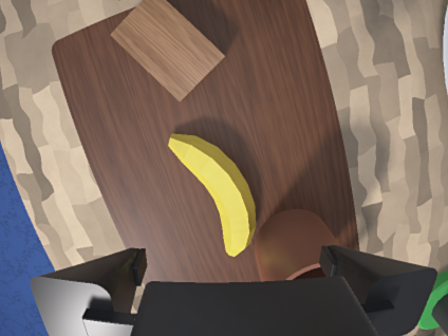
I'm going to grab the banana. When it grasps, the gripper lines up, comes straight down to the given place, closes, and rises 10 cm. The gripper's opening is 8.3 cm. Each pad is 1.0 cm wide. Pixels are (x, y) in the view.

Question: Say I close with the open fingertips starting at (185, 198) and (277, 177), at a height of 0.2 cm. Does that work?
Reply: Yes
